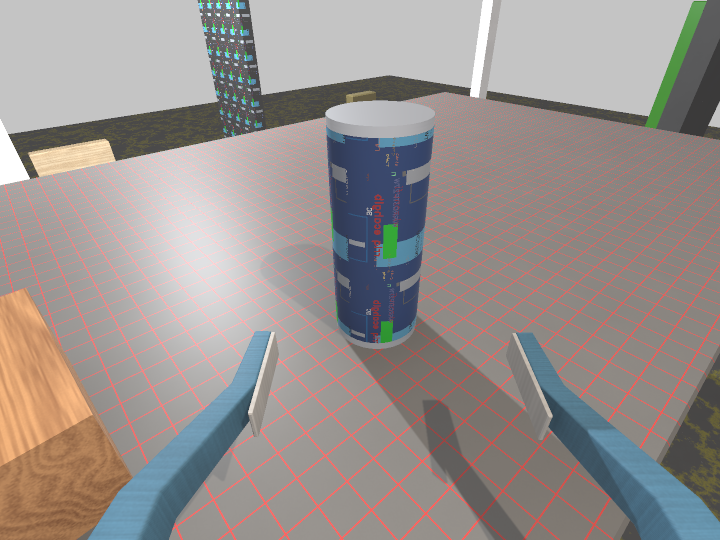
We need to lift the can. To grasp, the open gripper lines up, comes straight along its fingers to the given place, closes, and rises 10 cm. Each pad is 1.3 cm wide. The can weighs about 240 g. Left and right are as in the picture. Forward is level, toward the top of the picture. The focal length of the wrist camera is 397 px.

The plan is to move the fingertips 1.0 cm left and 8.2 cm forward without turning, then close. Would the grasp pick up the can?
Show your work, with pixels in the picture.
Open fingertips: [283, 239] and [445, 239]
Their height above the table: 6.7 cm
Way in: clear.
The fingers overlap it by 1.9 cm from their tips.
Width at the pads: 4.9 cm
Once gripped, the pads press on it about 20° from head-on.
Weight: about 240 g
Center of mass: [377, 233]
The pads can hold that.
Answer: Yes.

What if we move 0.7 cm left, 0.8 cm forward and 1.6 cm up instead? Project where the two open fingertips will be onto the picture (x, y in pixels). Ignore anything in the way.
[258, 299] and [492, 300]
